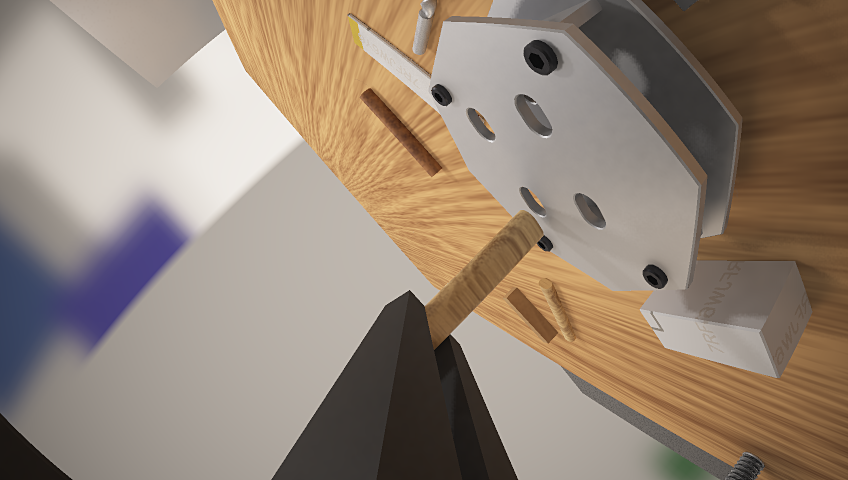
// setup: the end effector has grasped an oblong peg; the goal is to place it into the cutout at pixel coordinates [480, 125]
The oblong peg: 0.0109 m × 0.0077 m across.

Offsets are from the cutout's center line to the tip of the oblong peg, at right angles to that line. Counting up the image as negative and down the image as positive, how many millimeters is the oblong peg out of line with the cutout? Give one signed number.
+30.4 mm
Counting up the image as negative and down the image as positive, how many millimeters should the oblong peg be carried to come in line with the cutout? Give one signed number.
-30.4 mm
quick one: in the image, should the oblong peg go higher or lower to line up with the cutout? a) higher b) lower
a
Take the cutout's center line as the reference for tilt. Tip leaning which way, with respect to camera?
Away from the camera.
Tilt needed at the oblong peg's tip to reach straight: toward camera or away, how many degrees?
Toward, 4.1°
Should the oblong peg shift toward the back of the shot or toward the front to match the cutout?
Toward the front
